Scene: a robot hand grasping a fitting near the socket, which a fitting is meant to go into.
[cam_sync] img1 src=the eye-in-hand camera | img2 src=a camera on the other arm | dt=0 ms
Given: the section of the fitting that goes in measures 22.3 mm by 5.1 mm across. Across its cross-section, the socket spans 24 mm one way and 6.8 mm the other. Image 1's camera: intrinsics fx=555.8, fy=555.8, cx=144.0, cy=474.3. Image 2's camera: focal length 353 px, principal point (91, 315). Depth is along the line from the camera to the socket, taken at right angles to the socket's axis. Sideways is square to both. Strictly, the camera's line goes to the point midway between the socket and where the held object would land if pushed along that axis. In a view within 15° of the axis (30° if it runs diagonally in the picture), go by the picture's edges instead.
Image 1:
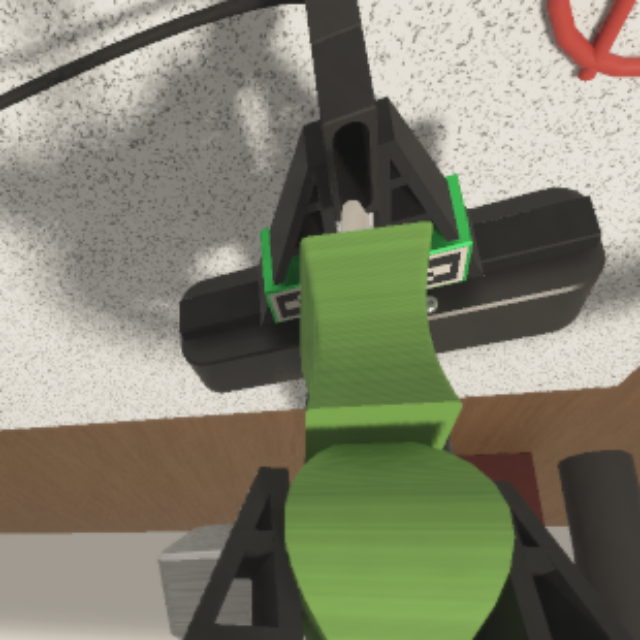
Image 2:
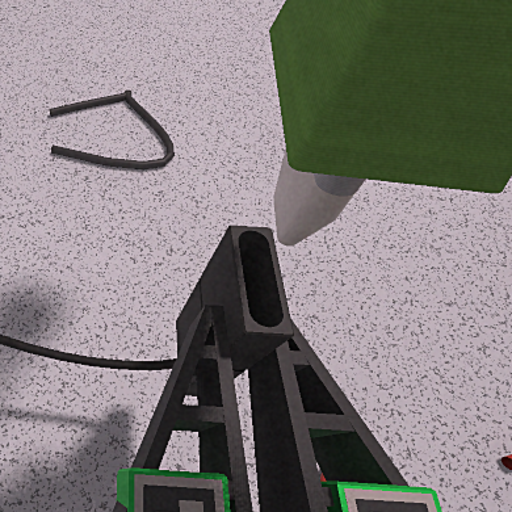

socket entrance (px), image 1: (353, 171)
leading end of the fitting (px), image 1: (349, 228)
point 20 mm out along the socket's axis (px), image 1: (365, 249)
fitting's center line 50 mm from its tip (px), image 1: (367, 452)
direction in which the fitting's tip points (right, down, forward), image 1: [0.09, -0.91, 0.41]
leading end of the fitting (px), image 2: (284, 218)
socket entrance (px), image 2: (259, 275)
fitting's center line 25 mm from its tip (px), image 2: (382, 48)
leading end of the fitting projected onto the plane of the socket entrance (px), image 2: (247, 268)
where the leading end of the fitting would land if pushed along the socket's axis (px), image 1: (340, 169)
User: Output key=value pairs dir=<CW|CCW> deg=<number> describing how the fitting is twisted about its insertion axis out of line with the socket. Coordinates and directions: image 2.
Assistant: dir=CW deg=9
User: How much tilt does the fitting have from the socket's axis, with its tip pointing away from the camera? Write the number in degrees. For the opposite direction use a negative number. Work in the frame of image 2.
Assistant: -4
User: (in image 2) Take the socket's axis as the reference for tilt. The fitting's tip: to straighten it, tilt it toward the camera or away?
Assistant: Away, by 4°.
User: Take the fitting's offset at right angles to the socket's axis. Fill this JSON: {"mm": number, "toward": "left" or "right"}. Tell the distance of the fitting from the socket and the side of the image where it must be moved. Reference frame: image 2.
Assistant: {"mm": 2.9, "toward": "right"}
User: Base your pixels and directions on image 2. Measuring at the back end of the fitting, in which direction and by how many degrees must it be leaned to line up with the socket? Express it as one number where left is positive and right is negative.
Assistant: -6°
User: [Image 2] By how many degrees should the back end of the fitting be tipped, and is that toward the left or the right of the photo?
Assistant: 6°, toward the right.
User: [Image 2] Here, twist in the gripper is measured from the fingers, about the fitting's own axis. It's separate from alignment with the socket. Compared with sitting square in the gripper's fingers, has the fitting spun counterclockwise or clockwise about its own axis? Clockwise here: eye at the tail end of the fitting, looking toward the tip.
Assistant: counterclockwise
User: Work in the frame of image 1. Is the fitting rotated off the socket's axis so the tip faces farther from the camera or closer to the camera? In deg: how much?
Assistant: farther, 7°
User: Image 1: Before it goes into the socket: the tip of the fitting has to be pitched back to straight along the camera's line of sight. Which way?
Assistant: Toward the lens
